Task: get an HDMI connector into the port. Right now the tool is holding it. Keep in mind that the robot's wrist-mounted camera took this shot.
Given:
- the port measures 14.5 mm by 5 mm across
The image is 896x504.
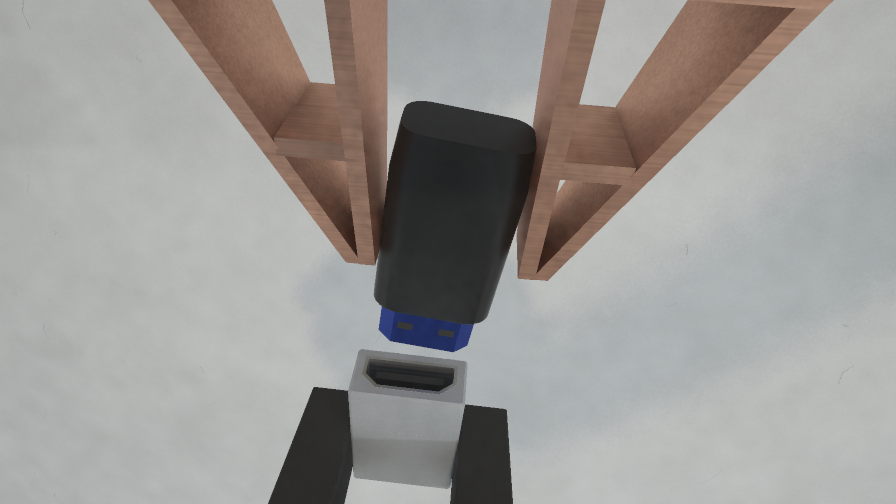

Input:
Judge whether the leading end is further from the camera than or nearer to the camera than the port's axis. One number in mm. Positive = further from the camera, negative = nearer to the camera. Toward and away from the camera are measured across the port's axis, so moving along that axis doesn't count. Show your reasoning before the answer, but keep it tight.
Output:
Leading end at [423, 336], port at [409, 375]
Gap along the axis ≈ 8.6 mm
Pushed straight in, it lands at [420, 370]
Its miss has a component of 5.4 px further from the camera
Scale that way ≈ 4.96 px/mm
Offset = 5.4 / 4.96 = 1.1 mm
Final answer: +1.1
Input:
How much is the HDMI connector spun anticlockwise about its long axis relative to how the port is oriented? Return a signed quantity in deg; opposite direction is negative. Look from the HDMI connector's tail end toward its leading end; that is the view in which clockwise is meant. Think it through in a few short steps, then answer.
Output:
Across its leading end, its midline runs from [378, 328] to [467, 344]
Matched to the port, that would run from [378, 328] to [467, 344]
So it's rolled about 0°
Final answer: 0
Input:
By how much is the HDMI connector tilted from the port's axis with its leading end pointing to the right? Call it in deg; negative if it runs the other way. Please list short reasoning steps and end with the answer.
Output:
Leading end at [423, 336]
30 mm back along its center line: [459, 175]
If it were straight, that would be at [436, 172]
The difference has a component of 23.1 px to the right
At about 8.32 px/mm, that's 23.1 / 8.32 = 2.8 mm
Its tail end leans asin(2.8 / 30) = 5° that way, so its leading end points to the left
Final answer: -5
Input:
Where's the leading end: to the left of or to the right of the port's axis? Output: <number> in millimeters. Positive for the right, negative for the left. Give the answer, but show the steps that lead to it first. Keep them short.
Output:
Leading end at [423, 336], port at [409, 375]
Gap along the axis ≈ 8.6 mm
Pushed straight in, it lands at [420, 370]
Its miss has a component of 10.2 px to the right
Scale that way ≈ 6.05 px/mm
Offset = 10.2 / 6.05 = 1.7 mm
Final answer: +1.7
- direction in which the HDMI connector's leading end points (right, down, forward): [-0.17, 0.75, 0.64]
